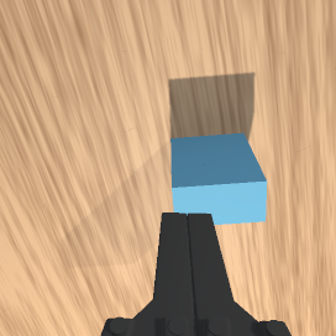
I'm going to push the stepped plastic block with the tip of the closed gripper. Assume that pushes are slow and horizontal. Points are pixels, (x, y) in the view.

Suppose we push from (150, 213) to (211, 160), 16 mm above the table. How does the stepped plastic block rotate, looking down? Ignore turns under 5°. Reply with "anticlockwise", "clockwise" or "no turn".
clockwise
